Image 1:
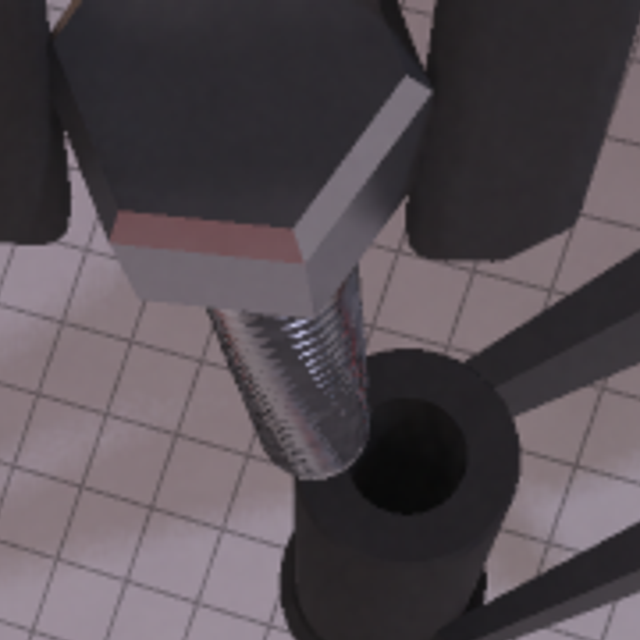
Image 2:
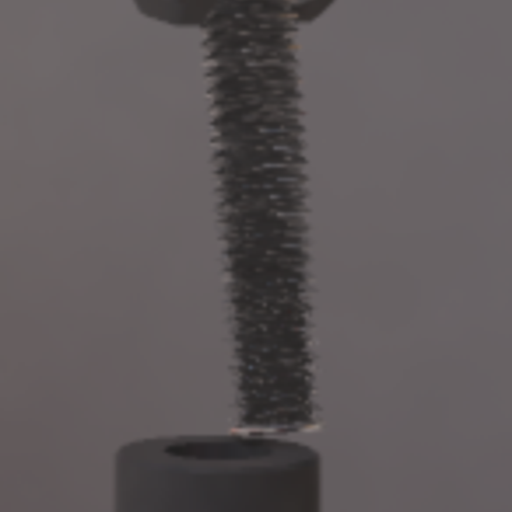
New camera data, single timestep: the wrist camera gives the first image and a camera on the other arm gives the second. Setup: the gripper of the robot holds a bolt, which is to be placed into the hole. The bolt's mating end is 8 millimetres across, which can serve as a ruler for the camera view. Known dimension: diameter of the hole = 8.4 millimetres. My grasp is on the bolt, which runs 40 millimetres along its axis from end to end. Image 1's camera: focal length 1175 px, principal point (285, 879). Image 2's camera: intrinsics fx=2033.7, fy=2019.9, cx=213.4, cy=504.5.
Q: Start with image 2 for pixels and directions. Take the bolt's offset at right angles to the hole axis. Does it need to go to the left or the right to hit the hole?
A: left
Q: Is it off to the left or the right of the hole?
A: right
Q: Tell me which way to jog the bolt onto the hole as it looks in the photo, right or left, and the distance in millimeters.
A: Left, 5 millimeters
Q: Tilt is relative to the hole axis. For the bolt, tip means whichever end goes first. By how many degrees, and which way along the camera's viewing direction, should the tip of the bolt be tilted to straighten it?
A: 8° away from the camera
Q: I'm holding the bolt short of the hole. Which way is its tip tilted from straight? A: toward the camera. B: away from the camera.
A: A
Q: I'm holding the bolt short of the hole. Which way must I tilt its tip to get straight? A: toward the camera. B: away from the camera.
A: B
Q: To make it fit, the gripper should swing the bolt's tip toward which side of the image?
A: Left
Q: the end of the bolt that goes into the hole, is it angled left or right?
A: right
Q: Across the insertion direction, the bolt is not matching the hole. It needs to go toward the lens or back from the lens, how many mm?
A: Toward the lens, 5 mm.
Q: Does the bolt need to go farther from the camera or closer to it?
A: Closer to the camera, by 5 mm.
